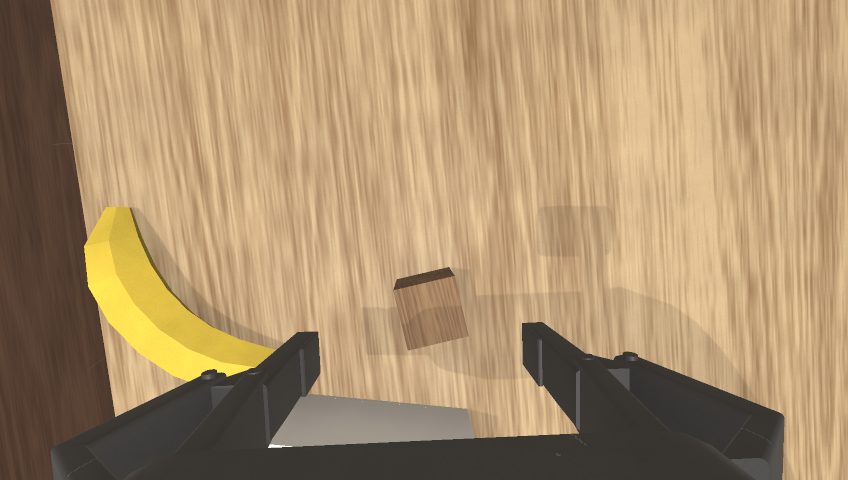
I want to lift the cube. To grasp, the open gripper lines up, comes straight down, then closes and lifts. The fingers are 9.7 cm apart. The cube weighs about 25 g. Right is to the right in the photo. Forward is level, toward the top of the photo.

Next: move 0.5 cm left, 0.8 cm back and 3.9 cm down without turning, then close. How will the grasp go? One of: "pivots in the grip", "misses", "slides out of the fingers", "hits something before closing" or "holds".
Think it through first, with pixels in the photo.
Open fingertips: (330, 339) and (494, 333)
Their height above the table: 2.1 cm
Way in: clear.
The fingers overlap it by 1.4 cm from their tips.
Width at the pads: 3.4 cm
Once gripped, the pads press on it head-on.
Weight: about 25 g
Center of mass: (430, 305), 1.4 cm horizontally from the middle of where it's gripped
The pads can hold that.
Answer: holds

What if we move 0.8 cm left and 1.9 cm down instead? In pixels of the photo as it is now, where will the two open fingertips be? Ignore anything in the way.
(314, 338) and (496, 330)

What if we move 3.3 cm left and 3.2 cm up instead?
(211, 384) and (463, 373)

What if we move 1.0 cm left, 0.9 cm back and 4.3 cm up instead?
(257, 424) and (529, 412)
